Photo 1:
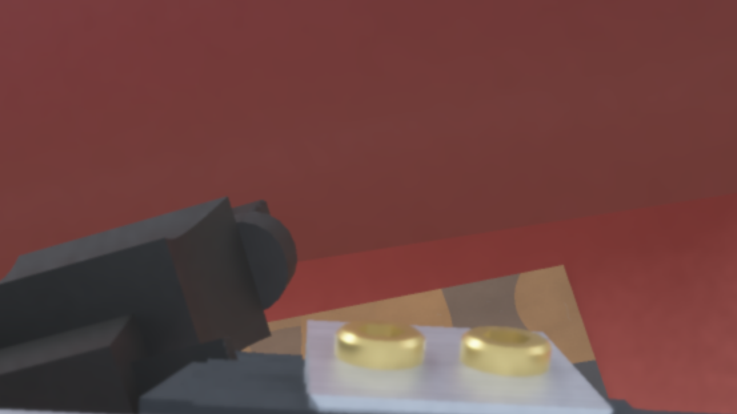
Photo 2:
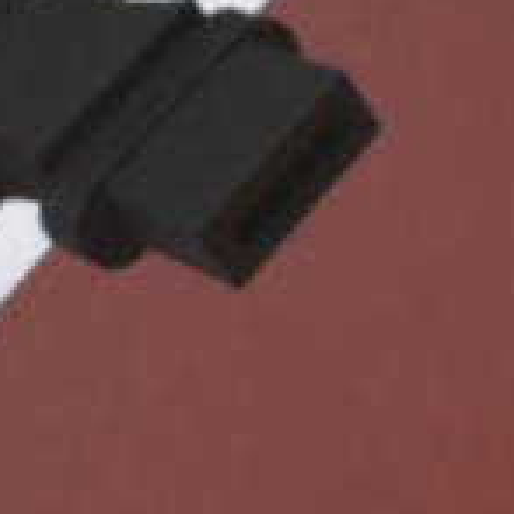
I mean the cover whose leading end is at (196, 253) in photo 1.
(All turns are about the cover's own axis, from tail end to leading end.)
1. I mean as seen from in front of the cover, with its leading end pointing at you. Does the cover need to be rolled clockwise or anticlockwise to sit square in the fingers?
Anticlockwise
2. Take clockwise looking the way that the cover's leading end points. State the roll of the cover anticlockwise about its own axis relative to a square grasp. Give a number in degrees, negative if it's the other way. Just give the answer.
20
